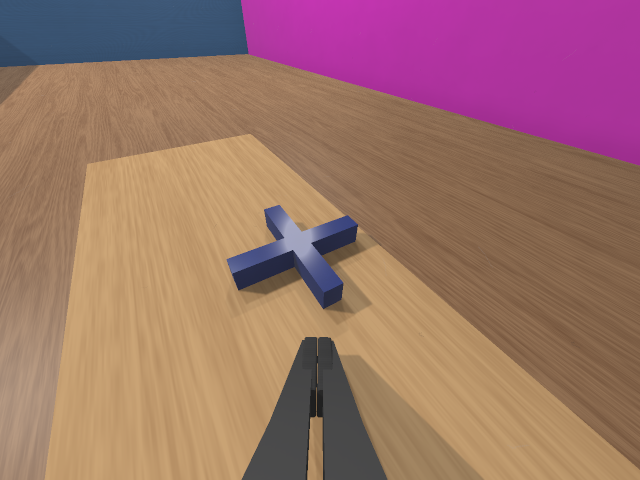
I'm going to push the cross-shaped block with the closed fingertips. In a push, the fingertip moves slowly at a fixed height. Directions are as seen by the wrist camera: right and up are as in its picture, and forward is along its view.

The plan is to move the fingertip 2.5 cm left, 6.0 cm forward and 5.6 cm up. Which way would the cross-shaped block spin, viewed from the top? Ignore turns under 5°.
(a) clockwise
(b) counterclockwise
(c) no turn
a
